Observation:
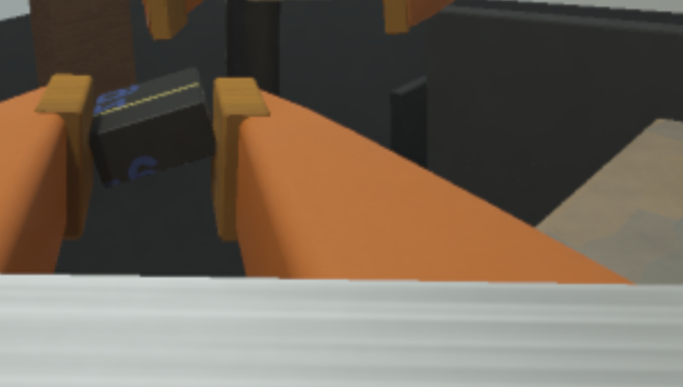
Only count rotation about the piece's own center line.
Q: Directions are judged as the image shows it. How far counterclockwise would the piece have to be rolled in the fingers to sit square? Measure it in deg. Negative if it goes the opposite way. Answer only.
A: -18.8
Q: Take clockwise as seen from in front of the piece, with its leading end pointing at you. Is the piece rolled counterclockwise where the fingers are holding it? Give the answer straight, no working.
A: no
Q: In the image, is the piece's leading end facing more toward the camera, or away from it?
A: away
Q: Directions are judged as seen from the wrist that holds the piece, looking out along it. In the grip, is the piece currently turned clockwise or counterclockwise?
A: counterclockwise
